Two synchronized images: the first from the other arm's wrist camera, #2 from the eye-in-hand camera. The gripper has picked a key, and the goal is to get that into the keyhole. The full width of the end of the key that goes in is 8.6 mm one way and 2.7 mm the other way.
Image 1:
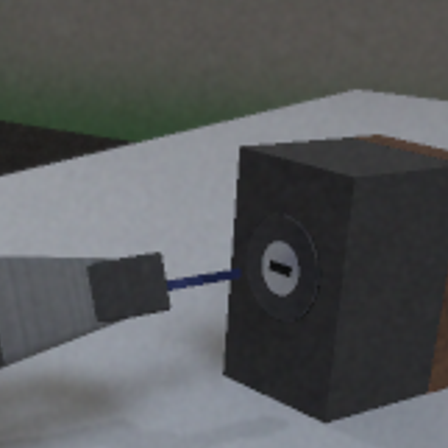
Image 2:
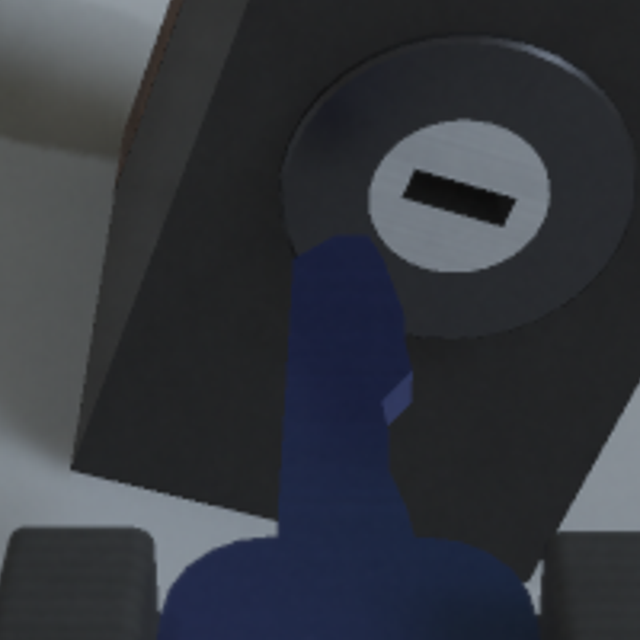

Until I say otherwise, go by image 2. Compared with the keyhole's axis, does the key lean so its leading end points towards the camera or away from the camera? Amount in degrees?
0°
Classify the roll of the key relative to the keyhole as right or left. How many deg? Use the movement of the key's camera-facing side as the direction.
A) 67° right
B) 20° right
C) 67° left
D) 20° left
D
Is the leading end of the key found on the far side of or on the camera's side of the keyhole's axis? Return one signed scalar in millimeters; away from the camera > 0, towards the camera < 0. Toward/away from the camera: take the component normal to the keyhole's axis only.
-2
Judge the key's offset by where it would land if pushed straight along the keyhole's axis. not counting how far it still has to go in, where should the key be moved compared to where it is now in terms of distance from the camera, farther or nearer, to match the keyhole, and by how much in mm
farther, 2 mm
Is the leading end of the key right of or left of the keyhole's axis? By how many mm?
9 mm left
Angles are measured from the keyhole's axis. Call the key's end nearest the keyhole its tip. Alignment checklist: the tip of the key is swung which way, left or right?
right
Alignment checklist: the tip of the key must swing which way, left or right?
left
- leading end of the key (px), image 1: (237, 273)
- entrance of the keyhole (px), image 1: (280, 268)
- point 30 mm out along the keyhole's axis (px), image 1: (197, 283)
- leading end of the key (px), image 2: (351, 250)
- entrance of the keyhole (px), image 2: (459, 198)
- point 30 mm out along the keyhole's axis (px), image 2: (505, 457)
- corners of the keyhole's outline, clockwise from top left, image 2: (414, 168), (517, 198), (503, 227), (401, 197)
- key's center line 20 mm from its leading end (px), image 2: (350, 431)
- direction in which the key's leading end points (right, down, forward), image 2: [0.00, -0.46, 0.89]
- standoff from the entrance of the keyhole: 8 mm
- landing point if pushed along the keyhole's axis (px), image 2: (347, 193)
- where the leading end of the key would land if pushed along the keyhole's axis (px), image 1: (258, 269)
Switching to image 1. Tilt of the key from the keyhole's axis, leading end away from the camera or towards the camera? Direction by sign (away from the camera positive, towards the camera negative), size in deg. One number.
-3
